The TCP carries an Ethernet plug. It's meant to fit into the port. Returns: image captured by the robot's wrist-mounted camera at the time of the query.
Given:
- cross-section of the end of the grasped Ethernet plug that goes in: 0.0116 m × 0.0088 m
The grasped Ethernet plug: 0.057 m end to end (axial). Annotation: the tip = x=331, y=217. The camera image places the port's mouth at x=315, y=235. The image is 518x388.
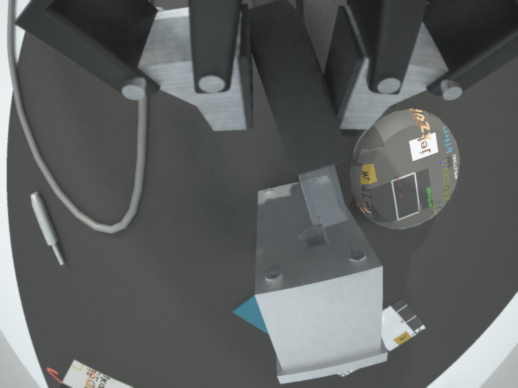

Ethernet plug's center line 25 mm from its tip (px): x=306, y=126
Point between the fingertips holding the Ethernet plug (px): x=290, y=99
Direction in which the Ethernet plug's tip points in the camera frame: [0.31, 0.93, 0.21]
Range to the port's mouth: 9.4 cm
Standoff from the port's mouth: 12.4 mm
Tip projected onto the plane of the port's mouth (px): x=337, y=253
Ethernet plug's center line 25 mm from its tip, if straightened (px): x=315, y=125

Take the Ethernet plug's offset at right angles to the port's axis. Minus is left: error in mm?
5.6 mm

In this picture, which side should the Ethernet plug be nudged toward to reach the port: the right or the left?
It should be nudged toward the left.

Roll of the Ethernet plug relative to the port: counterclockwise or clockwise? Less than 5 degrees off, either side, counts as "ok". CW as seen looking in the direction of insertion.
ok

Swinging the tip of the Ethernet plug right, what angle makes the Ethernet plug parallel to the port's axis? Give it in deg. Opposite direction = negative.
-5

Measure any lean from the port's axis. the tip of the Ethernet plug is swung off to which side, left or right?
right

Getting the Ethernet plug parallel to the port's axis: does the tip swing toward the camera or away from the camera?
Away

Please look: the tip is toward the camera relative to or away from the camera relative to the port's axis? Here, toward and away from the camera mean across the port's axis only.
Toward
